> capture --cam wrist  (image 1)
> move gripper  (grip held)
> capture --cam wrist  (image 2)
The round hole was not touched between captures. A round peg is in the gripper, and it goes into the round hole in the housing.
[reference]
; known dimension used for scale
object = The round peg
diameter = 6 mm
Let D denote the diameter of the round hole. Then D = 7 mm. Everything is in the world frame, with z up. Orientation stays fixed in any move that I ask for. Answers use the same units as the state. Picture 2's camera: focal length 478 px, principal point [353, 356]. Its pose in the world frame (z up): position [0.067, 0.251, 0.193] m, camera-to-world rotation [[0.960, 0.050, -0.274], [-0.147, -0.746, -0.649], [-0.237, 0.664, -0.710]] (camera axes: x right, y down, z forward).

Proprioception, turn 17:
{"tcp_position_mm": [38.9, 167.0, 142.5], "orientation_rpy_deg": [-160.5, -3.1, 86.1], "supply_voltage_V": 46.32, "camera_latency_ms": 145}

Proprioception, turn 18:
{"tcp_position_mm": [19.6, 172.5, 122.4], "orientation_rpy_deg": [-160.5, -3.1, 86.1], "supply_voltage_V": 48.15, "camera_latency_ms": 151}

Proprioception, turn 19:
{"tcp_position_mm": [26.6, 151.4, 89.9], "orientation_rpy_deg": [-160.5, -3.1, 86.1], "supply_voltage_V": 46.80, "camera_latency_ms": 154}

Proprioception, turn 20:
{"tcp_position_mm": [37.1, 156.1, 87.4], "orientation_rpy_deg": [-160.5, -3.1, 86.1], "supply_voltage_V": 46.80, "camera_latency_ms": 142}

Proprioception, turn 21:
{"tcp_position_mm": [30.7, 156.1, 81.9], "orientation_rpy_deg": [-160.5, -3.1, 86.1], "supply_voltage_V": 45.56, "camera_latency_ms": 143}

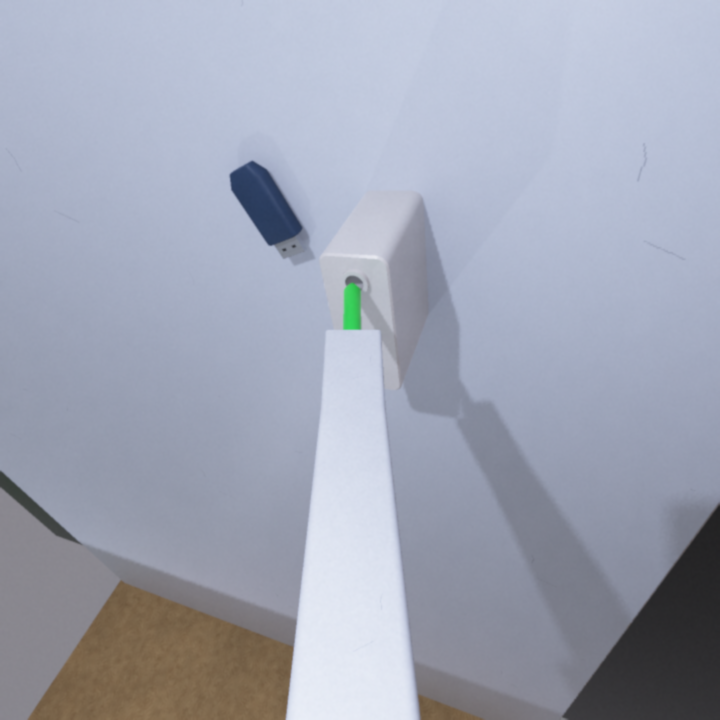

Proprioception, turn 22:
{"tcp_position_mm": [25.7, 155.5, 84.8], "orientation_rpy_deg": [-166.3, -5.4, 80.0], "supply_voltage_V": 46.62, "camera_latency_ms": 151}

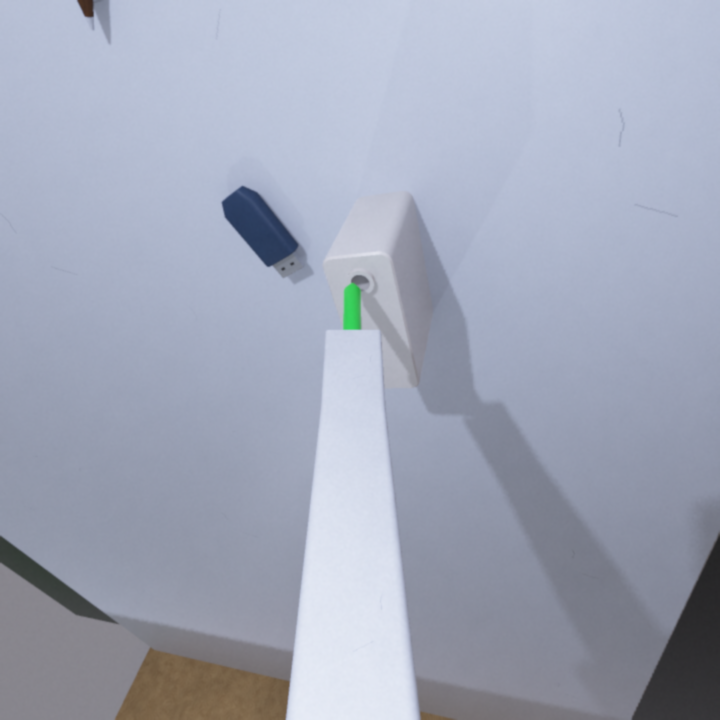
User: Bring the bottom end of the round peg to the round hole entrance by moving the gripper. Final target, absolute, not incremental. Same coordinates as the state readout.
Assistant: [28.0, 154.6, 82.3]

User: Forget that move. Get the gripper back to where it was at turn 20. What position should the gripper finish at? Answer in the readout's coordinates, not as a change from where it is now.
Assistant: [37.1, 156.1, 87.4]

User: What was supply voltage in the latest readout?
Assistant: 46.62 V
